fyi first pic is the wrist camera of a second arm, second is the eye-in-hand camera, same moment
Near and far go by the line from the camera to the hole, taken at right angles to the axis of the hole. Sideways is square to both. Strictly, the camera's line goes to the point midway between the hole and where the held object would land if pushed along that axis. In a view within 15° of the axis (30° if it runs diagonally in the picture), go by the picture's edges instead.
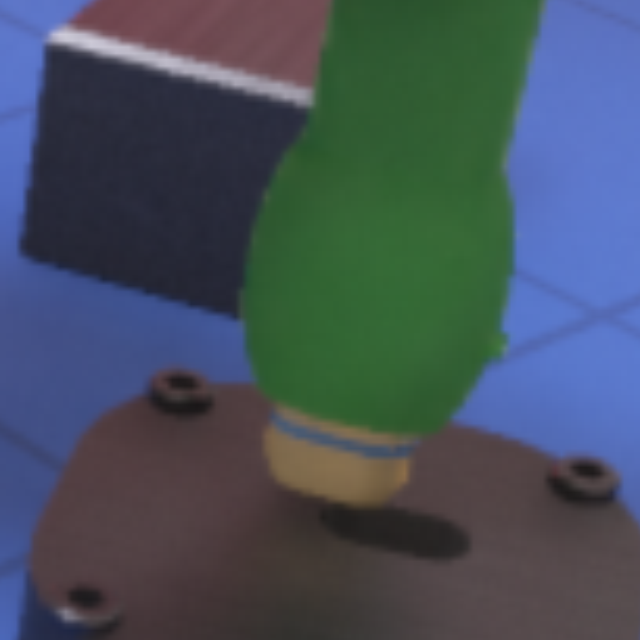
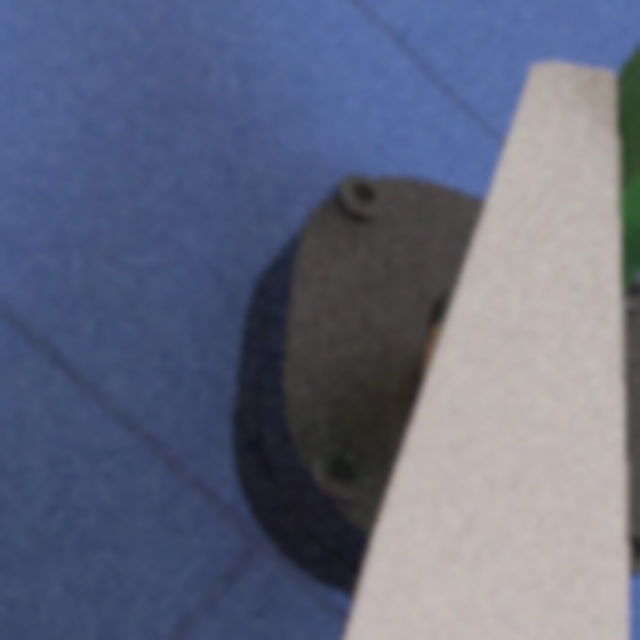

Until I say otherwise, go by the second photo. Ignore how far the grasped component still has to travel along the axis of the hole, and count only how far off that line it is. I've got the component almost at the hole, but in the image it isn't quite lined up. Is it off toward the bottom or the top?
bottom
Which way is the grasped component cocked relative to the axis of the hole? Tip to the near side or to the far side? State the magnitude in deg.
3° to the far side
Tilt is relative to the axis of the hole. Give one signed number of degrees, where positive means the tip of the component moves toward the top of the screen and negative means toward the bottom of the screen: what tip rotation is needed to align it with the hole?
3
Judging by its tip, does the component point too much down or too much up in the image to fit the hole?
down
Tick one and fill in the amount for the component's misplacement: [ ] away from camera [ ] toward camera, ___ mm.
Toward camera, 4.8 mm
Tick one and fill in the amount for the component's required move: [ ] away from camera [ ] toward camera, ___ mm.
Away from camera, 4.8 mm
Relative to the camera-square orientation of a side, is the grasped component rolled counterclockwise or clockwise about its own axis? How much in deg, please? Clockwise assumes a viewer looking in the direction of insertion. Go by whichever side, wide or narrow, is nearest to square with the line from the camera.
29° counterclockwise
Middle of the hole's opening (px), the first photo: (395,529)
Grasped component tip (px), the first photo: (330,483)
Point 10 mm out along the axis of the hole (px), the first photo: (425,402)
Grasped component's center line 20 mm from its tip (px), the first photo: (391,211)
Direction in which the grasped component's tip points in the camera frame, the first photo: [-0.09, 0.85, 0.52]
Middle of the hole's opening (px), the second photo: (456,338)
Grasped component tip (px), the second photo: (448,374)
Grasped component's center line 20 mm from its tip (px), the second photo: (547,268)
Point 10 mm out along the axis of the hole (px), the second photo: (510,291)
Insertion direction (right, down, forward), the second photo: [-0.58, 0.44, 0.68]
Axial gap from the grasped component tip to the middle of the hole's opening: 1.6 mm
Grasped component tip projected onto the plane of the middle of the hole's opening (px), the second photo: (439,381)
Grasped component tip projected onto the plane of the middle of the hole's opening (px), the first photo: (326,502)
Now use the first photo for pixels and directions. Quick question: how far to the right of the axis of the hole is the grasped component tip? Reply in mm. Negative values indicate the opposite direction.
-4.9
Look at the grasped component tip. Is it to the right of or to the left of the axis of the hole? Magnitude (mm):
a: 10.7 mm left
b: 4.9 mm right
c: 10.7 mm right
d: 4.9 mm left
d
